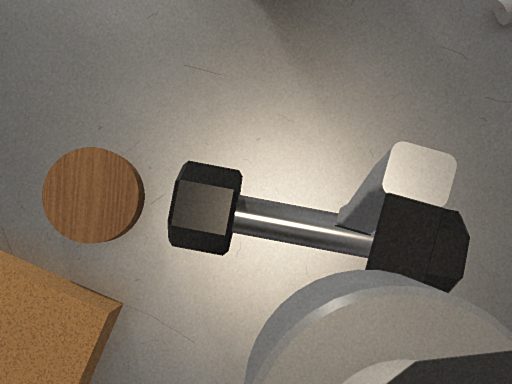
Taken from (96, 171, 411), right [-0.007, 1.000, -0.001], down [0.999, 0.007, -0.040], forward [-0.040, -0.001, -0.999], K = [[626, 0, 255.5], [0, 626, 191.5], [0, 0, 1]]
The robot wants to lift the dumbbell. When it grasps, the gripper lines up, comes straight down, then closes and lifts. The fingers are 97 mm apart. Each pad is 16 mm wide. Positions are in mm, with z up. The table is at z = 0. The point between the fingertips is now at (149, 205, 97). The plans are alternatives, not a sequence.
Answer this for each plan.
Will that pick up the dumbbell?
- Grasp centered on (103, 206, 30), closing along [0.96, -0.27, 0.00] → No
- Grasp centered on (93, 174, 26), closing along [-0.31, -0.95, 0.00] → No
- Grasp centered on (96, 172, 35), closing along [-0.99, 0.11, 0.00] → No
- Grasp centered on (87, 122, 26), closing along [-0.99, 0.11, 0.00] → No
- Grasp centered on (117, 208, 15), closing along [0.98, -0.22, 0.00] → Yes
